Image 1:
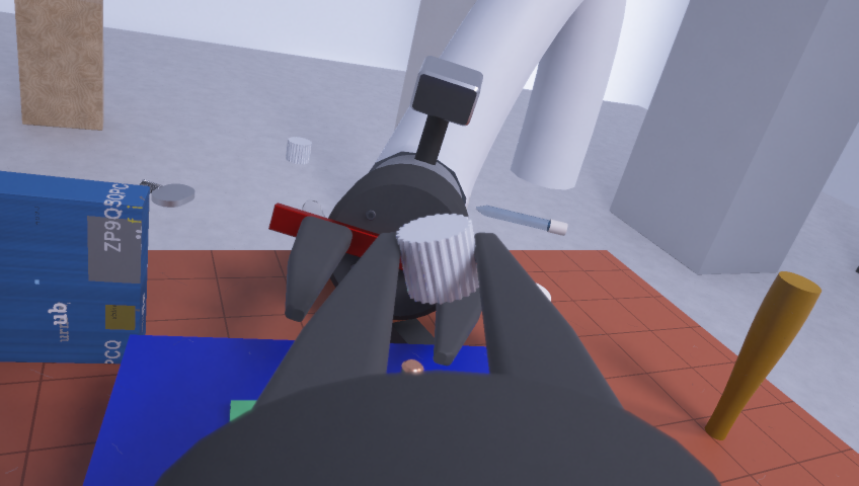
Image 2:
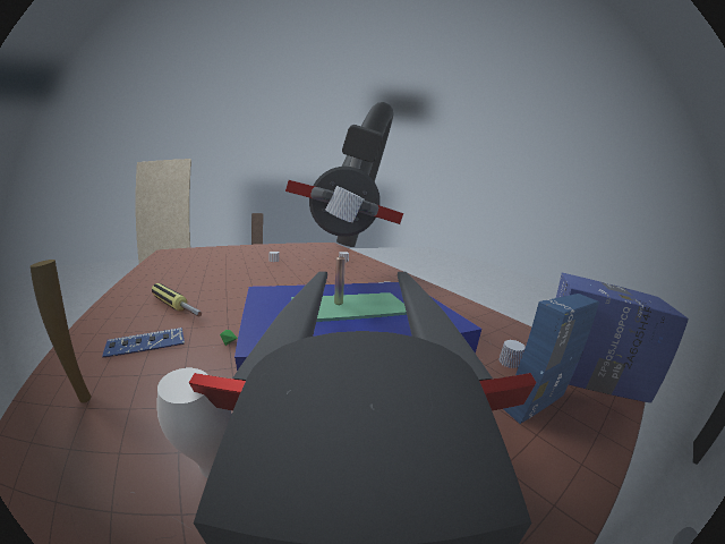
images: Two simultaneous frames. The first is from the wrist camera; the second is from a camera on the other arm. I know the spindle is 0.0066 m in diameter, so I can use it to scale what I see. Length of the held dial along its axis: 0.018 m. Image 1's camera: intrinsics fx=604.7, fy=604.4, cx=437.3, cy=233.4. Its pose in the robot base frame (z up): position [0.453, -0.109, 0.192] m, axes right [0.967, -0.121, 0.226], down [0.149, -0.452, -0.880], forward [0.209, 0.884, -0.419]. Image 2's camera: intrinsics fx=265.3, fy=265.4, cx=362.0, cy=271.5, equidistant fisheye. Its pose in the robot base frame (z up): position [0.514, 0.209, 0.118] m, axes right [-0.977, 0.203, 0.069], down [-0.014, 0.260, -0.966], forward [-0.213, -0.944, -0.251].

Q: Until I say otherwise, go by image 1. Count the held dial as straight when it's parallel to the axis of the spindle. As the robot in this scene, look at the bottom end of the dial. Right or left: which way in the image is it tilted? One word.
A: right
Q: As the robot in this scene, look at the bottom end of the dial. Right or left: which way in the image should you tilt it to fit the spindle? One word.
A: left
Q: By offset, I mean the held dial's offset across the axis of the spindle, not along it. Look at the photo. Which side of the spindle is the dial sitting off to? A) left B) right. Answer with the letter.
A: B
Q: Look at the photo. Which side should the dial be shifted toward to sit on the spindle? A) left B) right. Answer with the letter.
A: A
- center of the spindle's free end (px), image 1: (413, 364)
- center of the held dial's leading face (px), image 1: (444, 286)
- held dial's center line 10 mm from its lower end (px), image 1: (438, 253)
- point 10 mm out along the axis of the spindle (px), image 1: (420, 337)
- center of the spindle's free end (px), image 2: (340, 257)
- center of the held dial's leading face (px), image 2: (339, 215)
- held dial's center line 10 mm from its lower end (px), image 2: (345, 202)
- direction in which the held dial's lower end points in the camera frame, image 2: [-0.45, 0.85, 0.26]
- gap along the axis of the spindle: 28 mm
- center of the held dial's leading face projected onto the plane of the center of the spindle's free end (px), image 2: (336, 257)
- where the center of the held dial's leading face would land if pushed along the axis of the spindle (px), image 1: (422, 367)
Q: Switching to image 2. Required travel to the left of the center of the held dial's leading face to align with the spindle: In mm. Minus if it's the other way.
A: -3
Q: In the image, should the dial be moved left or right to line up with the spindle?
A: Right
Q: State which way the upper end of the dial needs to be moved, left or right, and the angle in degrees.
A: Left, 22.5 degrees
